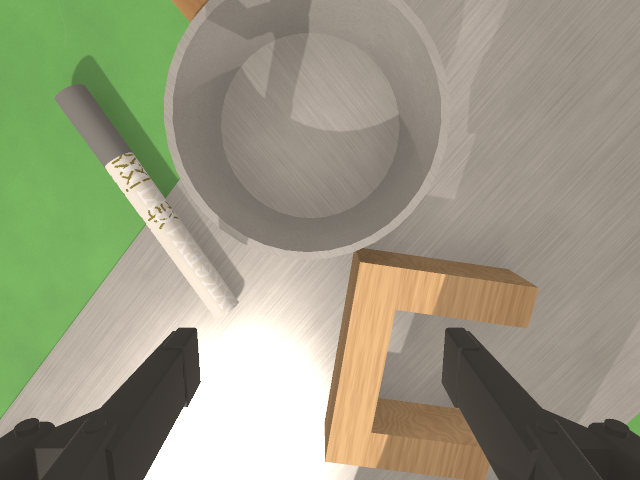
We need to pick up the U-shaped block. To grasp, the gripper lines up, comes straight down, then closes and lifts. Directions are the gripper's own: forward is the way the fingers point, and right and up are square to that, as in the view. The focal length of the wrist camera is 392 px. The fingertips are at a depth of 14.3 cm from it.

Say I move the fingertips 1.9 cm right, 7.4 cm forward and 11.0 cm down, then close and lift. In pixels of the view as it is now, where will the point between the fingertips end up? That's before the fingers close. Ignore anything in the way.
(352, 461)

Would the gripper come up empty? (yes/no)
yes

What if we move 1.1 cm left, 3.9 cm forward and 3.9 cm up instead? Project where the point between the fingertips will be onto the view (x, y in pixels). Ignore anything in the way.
(295, 231)

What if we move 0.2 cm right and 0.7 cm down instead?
(325, 374)

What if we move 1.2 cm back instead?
(321, 374)

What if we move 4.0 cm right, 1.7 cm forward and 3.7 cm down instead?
(415, 415)
